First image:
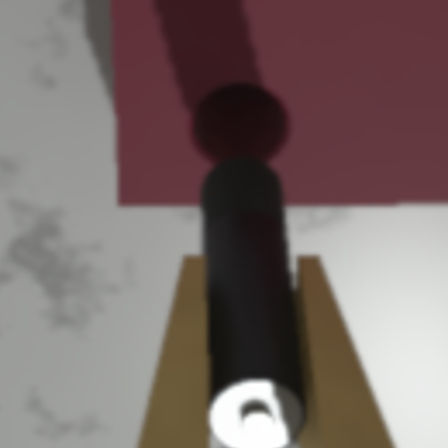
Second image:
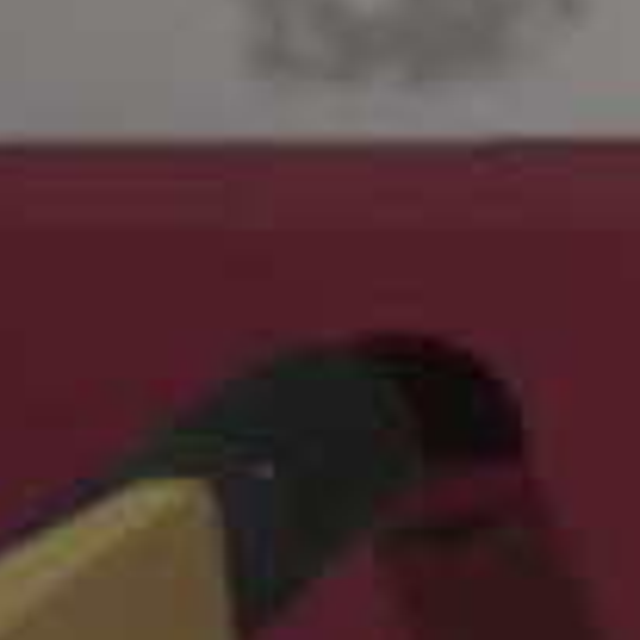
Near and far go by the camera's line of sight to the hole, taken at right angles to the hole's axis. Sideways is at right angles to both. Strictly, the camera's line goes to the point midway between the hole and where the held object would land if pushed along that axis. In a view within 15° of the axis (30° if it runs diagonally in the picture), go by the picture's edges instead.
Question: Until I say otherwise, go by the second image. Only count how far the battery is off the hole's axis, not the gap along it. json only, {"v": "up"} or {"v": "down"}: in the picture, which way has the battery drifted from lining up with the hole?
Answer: {"v": "up"}
